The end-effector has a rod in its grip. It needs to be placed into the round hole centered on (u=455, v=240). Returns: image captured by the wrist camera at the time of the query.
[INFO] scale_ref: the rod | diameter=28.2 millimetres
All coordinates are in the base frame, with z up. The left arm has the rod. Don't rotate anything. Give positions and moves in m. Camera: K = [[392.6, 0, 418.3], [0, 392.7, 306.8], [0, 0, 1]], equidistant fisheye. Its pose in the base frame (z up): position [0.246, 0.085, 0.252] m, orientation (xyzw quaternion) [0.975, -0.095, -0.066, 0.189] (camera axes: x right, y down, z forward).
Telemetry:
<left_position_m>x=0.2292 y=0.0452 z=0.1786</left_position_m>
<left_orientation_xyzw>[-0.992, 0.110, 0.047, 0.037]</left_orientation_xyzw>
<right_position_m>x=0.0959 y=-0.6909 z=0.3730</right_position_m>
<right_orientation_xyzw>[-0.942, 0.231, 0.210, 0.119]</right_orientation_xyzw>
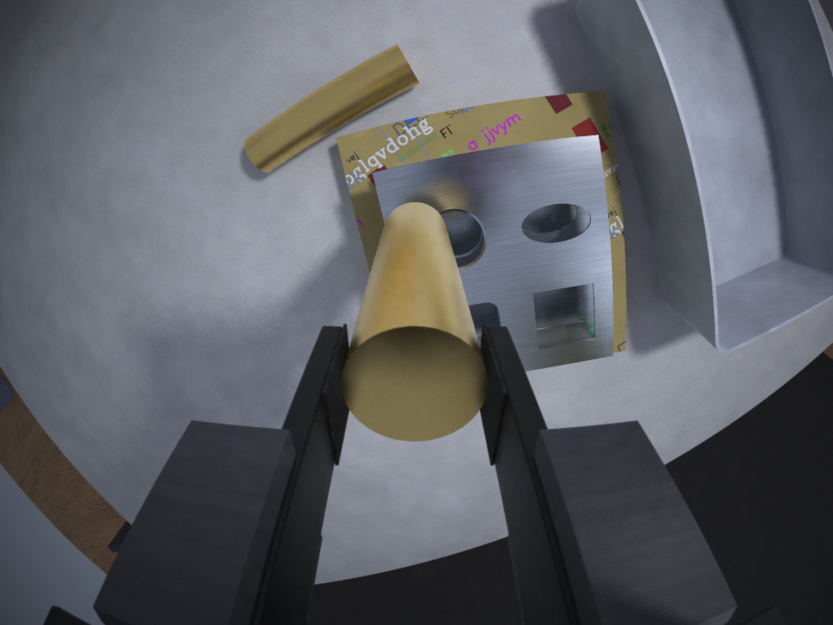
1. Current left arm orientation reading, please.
[-0.992, 0.110, 0.047, 0.037]

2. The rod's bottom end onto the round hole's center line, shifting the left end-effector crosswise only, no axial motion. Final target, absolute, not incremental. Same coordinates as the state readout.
x=0.2455 y=0.0350 z=0.1786
